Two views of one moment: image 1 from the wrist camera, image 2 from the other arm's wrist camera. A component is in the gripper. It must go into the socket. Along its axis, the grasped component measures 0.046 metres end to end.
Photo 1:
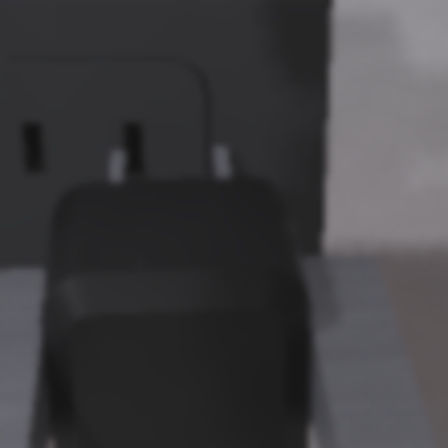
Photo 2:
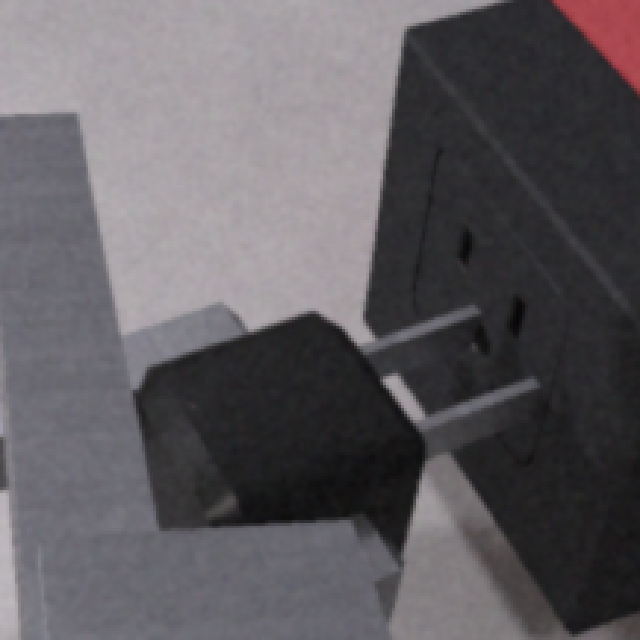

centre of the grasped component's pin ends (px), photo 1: [171, 208]
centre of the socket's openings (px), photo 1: [86, 186]
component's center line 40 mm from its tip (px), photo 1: [179, 374]
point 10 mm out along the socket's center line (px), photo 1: [79, 221]
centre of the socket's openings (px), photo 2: [483, 308]
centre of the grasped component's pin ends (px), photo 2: [497, 386]
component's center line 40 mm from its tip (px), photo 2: [211, 493]
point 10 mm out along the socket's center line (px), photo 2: [415, 330]
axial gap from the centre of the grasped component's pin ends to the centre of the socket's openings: 4.4 mm
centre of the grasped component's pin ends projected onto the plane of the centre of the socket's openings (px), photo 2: [528, 376]
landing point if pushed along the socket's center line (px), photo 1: [172, 193]

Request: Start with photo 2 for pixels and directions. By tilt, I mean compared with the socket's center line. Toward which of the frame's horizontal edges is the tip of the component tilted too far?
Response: Toward the top edge

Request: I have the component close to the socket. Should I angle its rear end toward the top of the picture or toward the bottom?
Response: Top

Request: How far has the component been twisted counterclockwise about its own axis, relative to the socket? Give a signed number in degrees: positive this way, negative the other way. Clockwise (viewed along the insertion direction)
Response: +0.9

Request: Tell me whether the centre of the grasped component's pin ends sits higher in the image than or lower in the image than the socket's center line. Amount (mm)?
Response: lower, 9.9 mm

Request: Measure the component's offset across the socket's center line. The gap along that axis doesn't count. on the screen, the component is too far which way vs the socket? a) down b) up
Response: a

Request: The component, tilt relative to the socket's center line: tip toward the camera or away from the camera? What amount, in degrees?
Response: away, 3.0 degrees

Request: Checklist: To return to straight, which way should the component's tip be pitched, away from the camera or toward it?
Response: The tip should be pitched 3.0° toward the camera.

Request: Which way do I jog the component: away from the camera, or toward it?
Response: away

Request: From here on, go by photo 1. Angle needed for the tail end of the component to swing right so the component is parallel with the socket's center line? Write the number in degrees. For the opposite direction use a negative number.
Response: -2.6

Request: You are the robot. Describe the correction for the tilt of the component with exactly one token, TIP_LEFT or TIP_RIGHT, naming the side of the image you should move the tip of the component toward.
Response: TIP_RIGHT
